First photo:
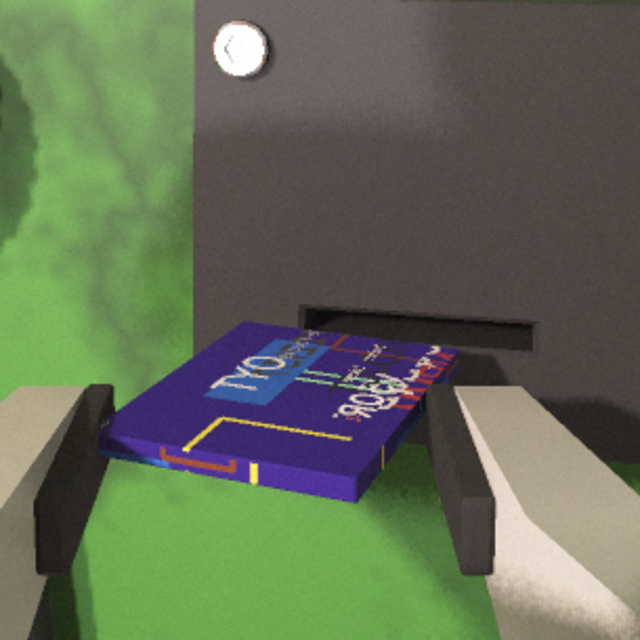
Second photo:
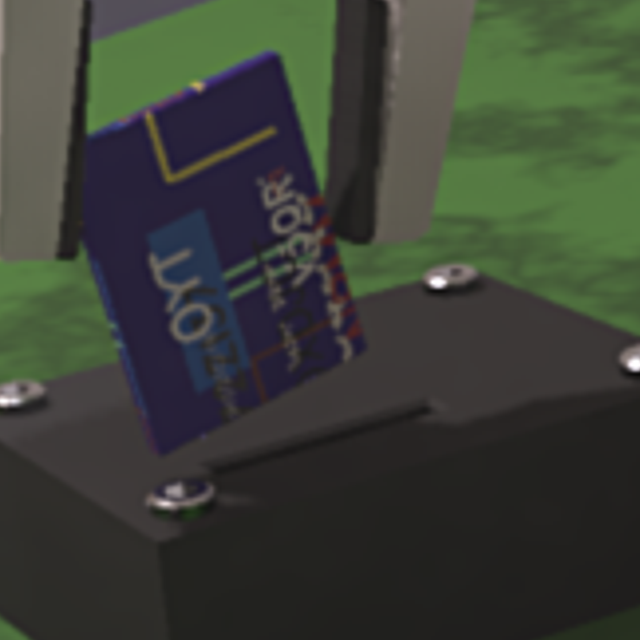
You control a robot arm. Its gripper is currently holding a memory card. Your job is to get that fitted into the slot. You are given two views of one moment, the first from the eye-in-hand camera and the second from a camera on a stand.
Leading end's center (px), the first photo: [348, 343]
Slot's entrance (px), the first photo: [416, 331]
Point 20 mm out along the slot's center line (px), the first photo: [397, 399]
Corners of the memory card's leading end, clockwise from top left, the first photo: [244, 320], [459, 348], [459, 368], [244, 339]
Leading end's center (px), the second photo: [260, 401]
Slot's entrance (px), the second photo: [326, 435]
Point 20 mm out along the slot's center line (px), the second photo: [305, 239]
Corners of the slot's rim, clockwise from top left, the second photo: [206, 463], [427, 399], [443, 407], [221, 472]
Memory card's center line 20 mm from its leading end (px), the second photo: [203, 215]
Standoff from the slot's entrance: 5.3 mm
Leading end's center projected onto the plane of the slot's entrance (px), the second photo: [266, 453]
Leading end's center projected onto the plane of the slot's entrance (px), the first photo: [354, 327]
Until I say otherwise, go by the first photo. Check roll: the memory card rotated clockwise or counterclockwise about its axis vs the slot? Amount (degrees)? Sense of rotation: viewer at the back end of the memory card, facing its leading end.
1° counterclockwise
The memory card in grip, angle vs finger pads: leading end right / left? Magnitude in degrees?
22° right
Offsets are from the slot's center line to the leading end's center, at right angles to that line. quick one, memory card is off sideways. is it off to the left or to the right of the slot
to the left
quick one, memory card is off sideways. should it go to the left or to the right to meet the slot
to the right
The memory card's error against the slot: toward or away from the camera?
Away
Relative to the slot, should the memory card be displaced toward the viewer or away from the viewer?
Toward the viewer
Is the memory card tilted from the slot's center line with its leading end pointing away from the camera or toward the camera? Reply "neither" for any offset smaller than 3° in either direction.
Toward
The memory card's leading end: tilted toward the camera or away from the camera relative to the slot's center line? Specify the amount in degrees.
4° toward
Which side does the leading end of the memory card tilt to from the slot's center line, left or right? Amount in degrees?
11° right
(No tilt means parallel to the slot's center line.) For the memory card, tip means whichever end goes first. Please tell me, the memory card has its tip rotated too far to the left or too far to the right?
Too far to the right.
